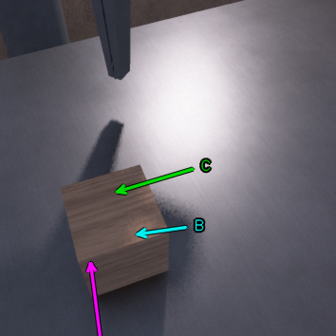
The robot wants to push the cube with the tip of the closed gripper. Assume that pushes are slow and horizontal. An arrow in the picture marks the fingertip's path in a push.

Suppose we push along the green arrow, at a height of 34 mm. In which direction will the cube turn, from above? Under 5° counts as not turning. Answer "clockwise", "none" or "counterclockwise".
counterclockwise
